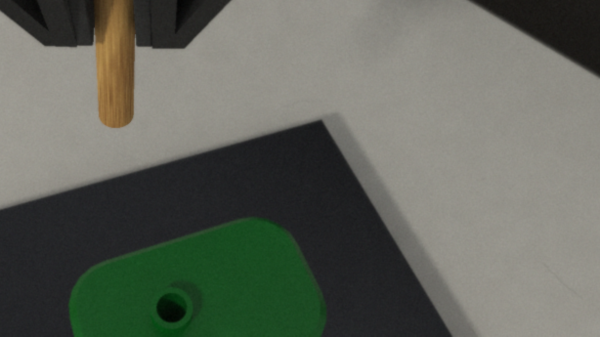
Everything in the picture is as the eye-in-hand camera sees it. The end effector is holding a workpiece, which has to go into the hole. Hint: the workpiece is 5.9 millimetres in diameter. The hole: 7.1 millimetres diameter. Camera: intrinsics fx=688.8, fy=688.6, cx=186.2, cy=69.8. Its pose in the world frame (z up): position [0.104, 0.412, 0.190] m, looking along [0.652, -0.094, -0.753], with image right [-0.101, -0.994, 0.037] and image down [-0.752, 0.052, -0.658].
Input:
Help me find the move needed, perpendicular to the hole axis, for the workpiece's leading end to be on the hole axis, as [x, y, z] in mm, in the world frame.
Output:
[-8.9, -10.0, 0.0]
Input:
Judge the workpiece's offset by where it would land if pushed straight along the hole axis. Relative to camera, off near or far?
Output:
Far
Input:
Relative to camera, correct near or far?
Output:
Near
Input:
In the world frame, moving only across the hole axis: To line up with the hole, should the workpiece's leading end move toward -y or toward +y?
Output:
-y
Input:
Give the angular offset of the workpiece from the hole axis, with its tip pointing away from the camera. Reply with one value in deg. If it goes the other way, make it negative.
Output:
0
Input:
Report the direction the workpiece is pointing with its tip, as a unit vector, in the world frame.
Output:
[0.00, 0.03, -1.00]
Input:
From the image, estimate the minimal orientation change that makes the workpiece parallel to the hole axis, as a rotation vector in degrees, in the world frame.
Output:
[-2, 0, 0]
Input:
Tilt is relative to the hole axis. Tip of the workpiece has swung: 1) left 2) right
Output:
1
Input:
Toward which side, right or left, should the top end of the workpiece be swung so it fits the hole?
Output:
left
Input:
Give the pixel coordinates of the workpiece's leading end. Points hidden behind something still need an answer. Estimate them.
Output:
(116, 117)
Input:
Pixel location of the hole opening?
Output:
(171, 307)
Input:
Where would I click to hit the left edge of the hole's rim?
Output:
(156, 308)
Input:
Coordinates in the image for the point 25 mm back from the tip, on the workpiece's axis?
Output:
(114, 10)
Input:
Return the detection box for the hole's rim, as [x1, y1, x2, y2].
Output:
[156, 292, 187, 322]
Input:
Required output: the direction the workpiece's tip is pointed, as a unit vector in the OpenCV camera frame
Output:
[-0.07, 0.66, 0.75]
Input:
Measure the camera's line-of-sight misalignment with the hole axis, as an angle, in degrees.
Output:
22 deg
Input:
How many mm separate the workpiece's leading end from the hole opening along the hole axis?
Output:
61.7 mm
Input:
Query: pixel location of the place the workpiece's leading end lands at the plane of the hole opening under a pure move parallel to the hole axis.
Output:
(126, 274)
